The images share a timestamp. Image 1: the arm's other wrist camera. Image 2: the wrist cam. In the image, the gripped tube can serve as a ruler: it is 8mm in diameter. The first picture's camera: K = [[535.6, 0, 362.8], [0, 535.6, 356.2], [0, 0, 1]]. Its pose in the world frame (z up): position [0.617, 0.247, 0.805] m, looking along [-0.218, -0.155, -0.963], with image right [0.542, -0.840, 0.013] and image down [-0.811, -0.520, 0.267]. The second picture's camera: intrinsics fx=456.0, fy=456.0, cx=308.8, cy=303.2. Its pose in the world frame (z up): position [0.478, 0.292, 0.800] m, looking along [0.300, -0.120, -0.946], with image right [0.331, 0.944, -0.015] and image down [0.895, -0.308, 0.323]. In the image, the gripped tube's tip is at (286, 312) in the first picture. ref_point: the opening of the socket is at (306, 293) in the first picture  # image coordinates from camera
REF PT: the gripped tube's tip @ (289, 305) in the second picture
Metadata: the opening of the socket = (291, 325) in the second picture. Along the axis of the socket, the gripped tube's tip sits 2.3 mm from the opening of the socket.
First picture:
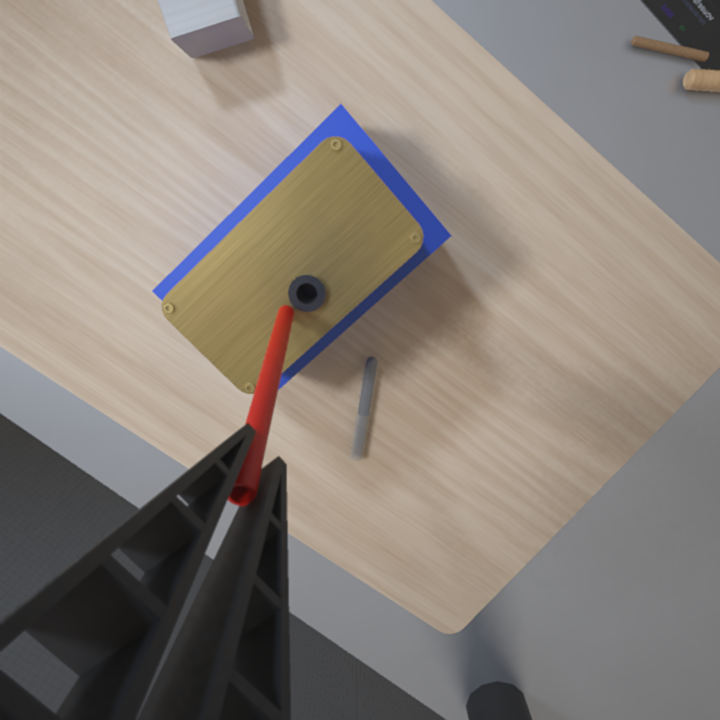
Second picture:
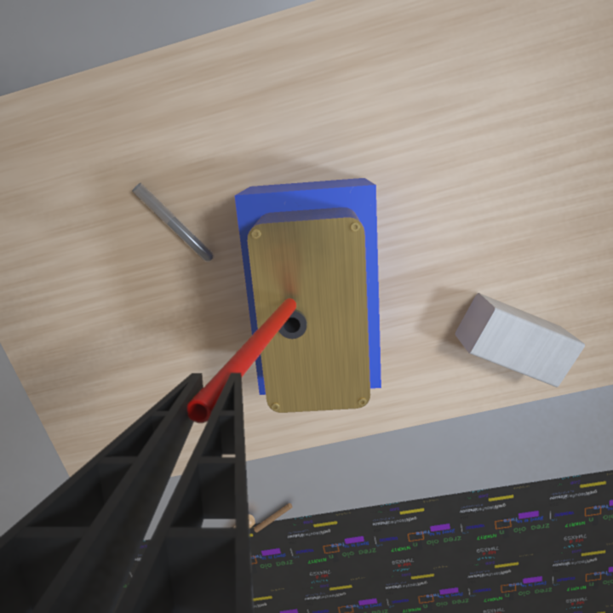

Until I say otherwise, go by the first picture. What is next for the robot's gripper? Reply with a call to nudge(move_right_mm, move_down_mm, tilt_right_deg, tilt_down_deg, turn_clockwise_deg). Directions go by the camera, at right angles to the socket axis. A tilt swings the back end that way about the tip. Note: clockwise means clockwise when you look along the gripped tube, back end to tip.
nudge(10.2, -9.1, -2, -10, 0)
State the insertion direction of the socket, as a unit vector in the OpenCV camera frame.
[-0.01, -0.27, 0.96]
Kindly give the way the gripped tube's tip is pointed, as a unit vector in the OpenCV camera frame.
[-0.04, -0.43, 0.90]
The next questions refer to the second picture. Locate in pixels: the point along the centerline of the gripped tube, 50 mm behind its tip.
(268, 329)
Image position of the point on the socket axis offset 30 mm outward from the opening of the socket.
(289, 345)
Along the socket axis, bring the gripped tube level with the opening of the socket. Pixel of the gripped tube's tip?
(290, 303)
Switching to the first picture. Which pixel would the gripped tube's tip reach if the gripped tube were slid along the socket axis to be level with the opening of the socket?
(286, 312)
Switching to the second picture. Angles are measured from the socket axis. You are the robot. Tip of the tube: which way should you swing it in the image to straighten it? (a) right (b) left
b
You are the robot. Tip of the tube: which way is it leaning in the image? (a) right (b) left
a
